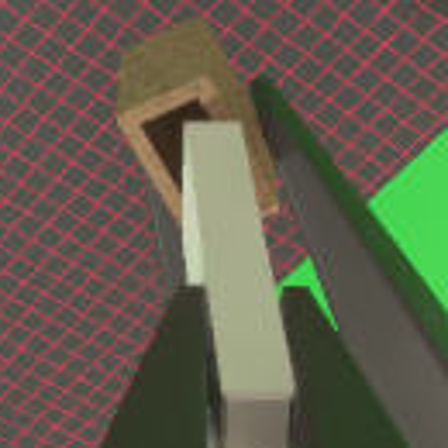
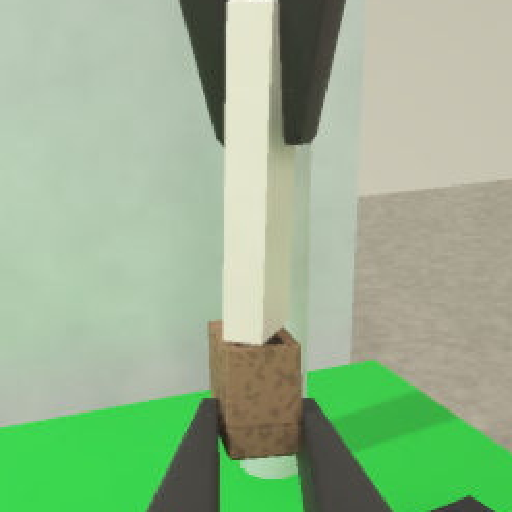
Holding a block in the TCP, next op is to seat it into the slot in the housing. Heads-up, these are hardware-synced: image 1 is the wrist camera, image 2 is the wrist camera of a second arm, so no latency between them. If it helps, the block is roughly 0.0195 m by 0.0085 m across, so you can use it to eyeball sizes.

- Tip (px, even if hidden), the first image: [210, 175]
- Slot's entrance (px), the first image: [199, 164]
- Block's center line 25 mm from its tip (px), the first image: [224, 266]
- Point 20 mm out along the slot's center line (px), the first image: [202, 233]
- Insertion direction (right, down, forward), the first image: [-0.01, -0.52, 0.86]
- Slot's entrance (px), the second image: [251, 333]
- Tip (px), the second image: [256, 333]
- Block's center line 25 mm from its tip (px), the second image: [259, 215]
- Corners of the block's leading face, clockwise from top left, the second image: [226, 342], [253, 320], [284, 324], [259, 346]
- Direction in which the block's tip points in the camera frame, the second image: [-0.01, 0.94, 0.33]
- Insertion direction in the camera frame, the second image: [0.03, 0.95, 0.30]
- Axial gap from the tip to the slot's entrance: 0.5 mm
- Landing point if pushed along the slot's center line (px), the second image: [256, 335]
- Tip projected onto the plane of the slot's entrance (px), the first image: [210, 173]

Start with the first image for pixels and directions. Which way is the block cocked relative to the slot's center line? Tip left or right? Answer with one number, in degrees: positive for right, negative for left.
-3.0

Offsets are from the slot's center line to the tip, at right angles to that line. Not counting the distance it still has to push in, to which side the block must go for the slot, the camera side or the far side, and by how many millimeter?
To the camera side, 1.8 mm.

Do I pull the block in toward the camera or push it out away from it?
Pull it in toward the camera, 1.8 mm.

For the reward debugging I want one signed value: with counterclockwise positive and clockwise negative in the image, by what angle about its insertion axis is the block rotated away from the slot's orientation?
-28.3°

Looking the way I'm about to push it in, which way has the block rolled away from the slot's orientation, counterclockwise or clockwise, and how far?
Clockwise, 28.3°.

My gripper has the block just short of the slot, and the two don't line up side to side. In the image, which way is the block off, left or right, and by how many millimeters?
Right, 1.5 mm

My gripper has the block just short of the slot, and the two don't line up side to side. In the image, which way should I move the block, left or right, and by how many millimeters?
Left, 1.5 mm

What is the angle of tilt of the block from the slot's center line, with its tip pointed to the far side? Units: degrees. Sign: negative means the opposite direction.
-1.3

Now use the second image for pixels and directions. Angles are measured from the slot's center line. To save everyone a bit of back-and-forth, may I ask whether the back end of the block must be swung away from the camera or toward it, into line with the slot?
Away

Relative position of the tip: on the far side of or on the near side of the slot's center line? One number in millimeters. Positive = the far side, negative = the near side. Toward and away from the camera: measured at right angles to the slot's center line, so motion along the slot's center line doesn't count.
-2.1
